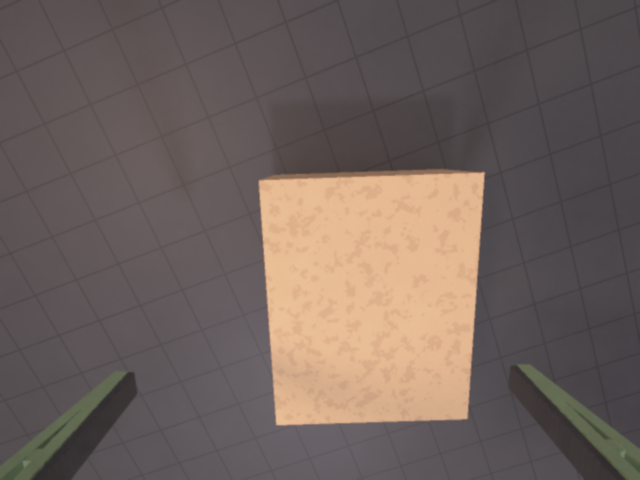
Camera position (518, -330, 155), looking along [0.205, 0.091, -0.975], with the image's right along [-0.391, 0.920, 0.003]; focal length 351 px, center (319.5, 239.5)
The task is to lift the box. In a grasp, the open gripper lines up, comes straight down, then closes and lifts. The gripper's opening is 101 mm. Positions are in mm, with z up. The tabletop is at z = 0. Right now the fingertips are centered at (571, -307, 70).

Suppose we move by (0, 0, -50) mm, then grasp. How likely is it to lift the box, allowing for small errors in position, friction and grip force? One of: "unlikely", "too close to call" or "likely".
unlikely

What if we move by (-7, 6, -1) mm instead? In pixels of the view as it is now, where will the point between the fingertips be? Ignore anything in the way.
(354, 362)

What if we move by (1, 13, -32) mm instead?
(353, 340)
